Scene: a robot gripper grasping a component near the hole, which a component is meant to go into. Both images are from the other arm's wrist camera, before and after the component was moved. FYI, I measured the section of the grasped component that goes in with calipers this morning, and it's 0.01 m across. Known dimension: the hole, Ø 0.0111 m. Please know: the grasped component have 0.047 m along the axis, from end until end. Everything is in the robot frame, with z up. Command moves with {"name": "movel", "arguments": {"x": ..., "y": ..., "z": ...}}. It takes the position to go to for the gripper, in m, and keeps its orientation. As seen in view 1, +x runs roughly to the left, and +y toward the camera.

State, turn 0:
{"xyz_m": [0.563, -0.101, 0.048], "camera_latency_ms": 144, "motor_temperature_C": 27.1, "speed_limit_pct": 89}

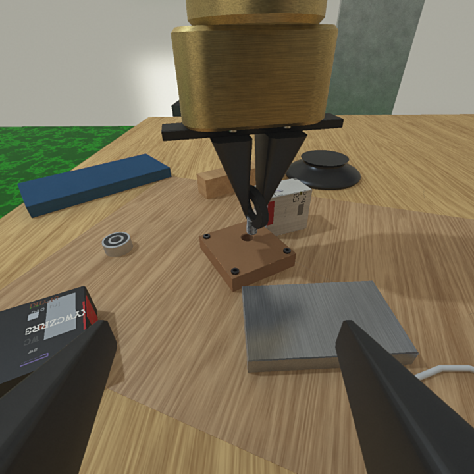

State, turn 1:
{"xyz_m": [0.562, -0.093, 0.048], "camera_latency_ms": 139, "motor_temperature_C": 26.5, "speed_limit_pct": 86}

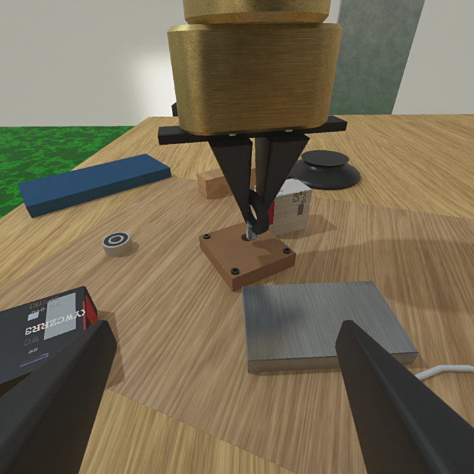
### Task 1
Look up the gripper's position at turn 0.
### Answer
[0.563, -0.101, 0.048]

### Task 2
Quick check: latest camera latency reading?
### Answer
139 ms
